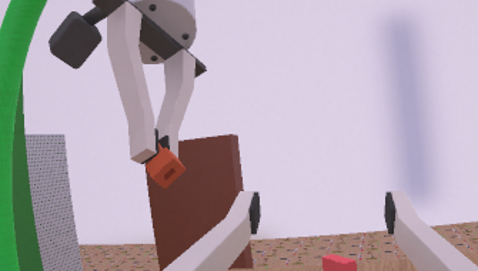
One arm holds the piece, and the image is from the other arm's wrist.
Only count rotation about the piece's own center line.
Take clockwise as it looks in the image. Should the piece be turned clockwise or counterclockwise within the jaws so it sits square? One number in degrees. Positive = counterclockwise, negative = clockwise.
10

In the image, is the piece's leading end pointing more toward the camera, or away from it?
toward
